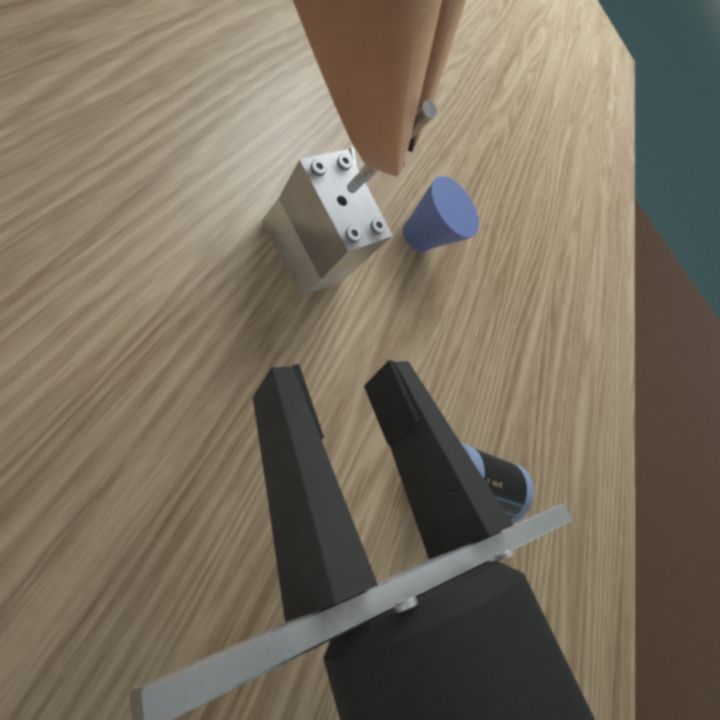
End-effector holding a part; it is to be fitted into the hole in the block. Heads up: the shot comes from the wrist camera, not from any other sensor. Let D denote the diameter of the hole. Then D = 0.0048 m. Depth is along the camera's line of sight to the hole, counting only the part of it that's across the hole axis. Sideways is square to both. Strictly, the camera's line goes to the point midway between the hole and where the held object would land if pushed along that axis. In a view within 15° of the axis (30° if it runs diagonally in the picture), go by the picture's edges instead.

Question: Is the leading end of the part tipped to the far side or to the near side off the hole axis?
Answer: far side

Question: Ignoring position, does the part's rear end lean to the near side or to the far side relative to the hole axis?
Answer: near side
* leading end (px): [351, 187]
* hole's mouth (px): [342, 200]
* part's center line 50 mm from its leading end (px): [417, 121]
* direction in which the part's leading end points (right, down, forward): [-0.37, -0.02, 0.93]
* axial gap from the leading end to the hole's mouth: 8.2 mm
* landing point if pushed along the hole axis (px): [342, 199]
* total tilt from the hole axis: 16 degrees
